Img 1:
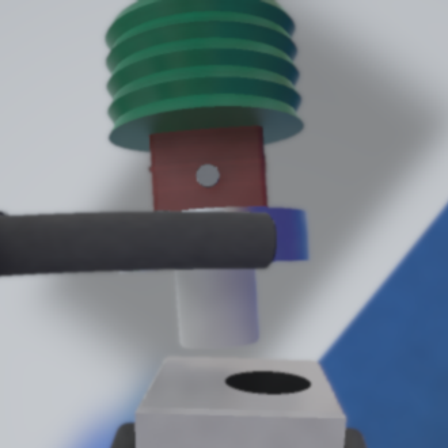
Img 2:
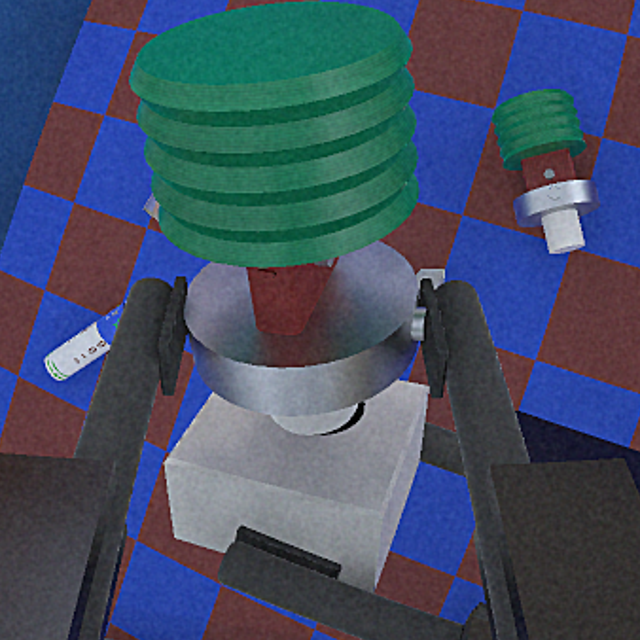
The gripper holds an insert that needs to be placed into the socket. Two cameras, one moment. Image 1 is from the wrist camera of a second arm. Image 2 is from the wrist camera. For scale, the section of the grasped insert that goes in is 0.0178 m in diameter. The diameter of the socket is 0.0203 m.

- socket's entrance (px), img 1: (268, 381)
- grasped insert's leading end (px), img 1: (220, 343)
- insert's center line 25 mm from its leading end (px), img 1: (212, 231)
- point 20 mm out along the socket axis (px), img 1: (271, 296)
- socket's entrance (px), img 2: (318, 404)
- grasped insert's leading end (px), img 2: (313, 404)
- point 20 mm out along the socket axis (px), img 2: (320, 328)
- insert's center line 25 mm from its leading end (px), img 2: (301, 303)
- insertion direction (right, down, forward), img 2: [0.01, 0.89, 0.46]
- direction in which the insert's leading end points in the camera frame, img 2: [0.11, 0.86, 0.50]
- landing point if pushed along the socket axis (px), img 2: (312, 439)
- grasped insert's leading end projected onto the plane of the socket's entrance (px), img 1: (219, 383)
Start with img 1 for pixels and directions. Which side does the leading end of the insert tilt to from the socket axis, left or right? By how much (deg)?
5 degrees right
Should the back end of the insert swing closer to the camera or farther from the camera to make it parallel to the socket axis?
closer
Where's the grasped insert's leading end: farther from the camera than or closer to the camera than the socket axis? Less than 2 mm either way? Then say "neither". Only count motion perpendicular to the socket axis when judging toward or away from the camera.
closer
